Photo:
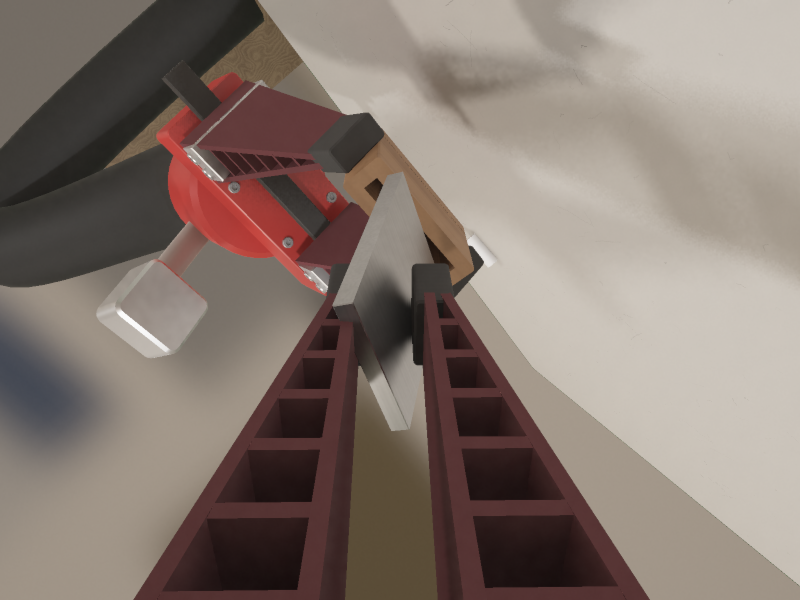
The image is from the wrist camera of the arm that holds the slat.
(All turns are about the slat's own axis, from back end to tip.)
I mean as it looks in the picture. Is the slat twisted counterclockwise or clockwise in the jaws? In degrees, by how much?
Counterclockwise, 18.6°
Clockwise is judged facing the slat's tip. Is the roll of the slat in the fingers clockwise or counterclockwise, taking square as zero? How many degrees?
Clockwise, 18.6°
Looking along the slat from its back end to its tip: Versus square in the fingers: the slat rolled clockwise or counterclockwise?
Counterclockwise
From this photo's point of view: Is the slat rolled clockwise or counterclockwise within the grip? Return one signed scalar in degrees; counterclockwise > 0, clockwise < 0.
18.6
